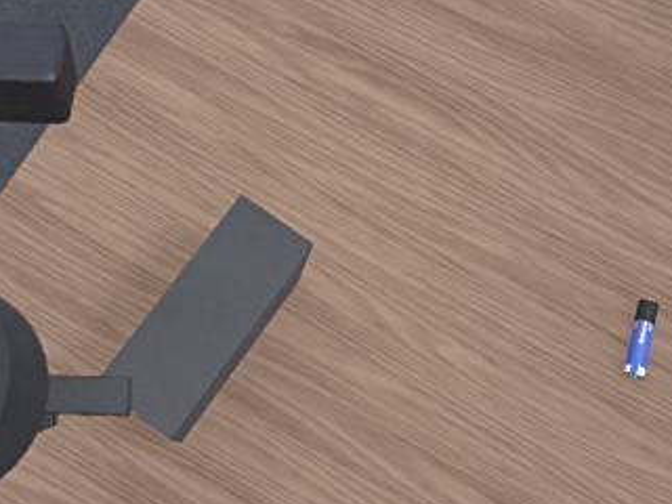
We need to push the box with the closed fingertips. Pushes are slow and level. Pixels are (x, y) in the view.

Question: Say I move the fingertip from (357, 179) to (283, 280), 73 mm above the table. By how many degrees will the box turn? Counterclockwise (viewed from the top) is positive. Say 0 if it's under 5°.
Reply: -8
